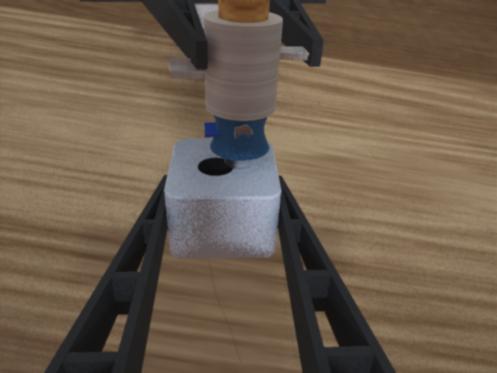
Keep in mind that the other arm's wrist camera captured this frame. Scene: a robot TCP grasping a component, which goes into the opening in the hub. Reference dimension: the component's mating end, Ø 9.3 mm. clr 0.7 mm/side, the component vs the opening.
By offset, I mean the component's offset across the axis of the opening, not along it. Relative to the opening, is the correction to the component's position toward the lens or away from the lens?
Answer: Toward the lens
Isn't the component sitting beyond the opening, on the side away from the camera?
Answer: Yes
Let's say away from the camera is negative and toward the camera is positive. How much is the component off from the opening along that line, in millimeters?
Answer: -2.6 mm
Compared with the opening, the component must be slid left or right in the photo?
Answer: Left
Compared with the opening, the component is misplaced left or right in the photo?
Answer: Right
